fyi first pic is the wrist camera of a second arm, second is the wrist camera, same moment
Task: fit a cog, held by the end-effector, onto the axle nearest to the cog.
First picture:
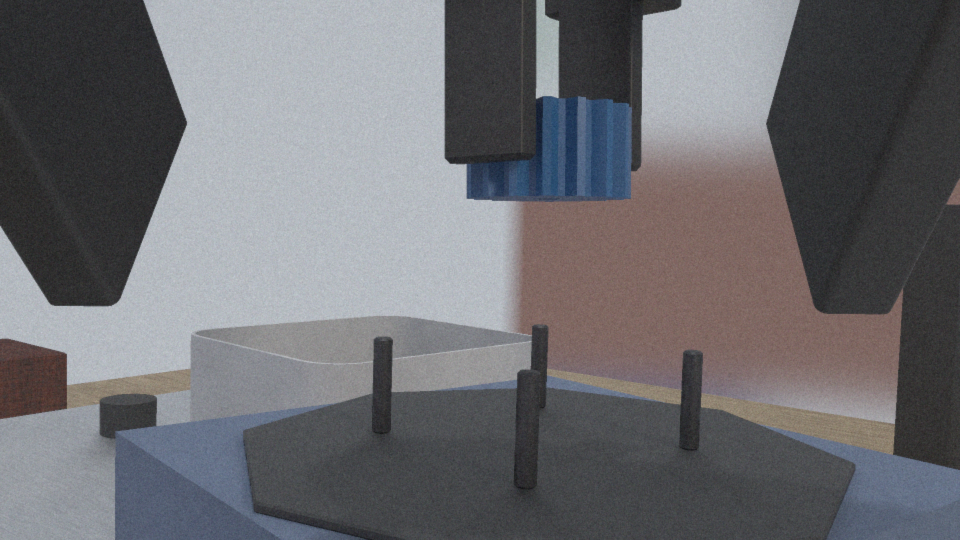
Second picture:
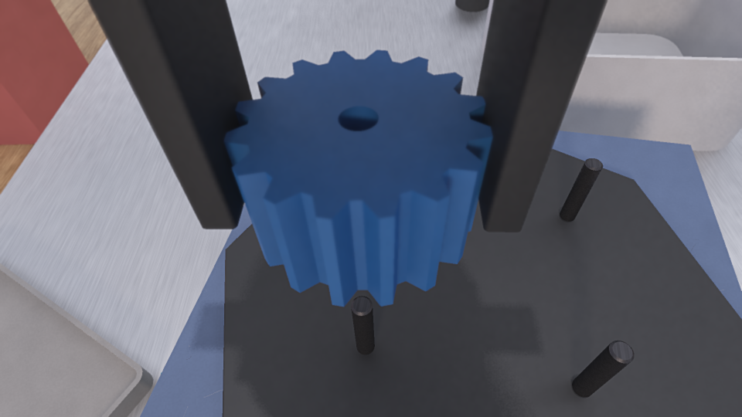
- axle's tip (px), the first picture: (529, 371)
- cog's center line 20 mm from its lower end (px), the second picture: (359, 132)
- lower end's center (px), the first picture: (548, 198)
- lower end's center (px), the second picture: (363, 212)
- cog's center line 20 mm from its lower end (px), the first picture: (548, 119)
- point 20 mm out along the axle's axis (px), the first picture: (531, 293)
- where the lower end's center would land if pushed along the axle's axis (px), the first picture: (542, 371)
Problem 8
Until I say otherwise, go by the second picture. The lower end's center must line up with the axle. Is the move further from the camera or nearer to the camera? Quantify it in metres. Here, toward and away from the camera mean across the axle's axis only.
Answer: further, 0.0026 m
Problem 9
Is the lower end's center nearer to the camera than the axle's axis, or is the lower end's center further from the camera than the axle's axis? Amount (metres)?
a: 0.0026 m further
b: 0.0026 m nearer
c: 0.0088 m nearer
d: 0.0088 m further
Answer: b
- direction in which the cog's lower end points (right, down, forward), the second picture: [0.03, 0.65, 0.76]
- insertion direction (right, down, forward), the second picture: [0.03, 0.62, 0.78]
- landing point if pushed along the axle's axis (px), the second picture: (370, 312)
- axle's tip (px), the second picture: (361, 304)
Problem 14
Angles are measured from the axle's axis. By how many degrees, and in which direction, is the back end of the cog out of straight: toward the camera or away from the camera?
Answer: 2°, away from the camera
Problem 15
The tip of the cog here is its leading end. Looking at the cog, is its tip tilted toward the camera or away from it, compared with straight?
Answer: toward
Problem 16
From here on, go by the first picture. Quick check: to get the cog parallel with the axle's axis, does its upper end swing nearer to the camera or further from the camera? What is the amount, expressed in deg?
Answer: nearer, 1°
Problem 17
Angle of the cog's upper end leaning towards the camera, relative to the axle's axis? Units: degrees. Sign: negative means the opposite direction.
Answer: -1
